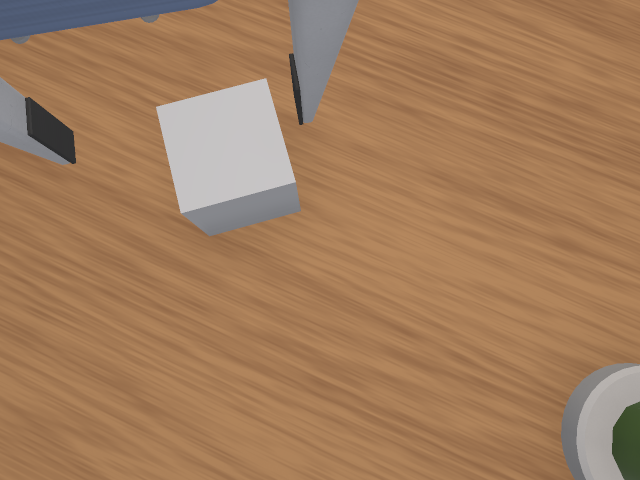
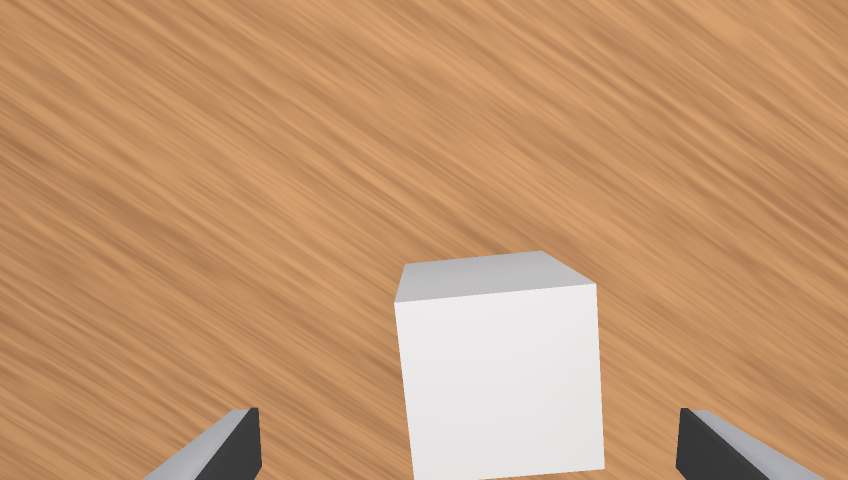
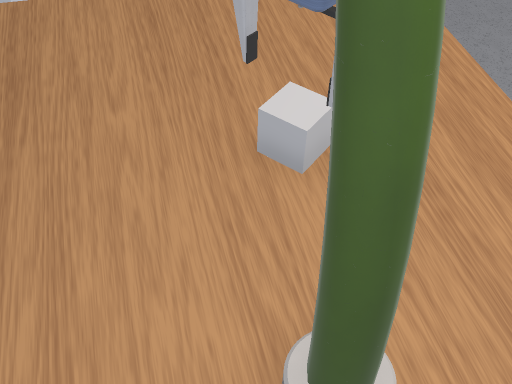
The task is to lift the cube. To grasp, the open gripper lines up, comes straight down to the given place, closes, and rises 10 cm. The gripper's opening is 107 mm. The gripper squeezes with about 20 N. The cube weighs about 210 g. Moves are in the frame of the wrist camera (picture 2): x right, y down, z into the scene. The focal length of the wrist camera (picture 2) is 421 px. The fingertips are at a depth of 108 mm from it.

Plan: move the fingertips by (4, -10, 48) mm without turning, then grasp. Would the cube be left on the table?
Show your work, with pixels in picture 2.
Open fingertips: (320, 350) and (609, 350)
Their height above the table: 39 mm
Way in: clear.
The fingers overlap it by 23 mm from their tips.
Width at the pads: 63 mm
Once gripped, the pads press on it head-on.
Weight: about 210 g
Center of mass: (488, 349), 3 mm horizontally from the middle of where it's gripped
The pads can hold that.
Answer: No.

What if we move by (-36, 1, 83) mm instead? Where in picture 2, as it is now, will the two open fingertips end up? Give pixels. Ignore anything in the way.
(253, 354) and (488, 354)

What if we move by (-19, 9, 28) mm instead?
(236, 422) and (565, 422)

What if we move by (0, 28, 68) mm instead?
(323, 428) and (579, 428)

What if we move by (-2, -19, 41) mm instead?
(300, 329) and (602, 329)

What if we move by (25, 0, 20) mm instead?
(369, 406) and (721, 406)

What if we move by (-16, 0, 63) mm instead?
(281, 364) and (543, 364)
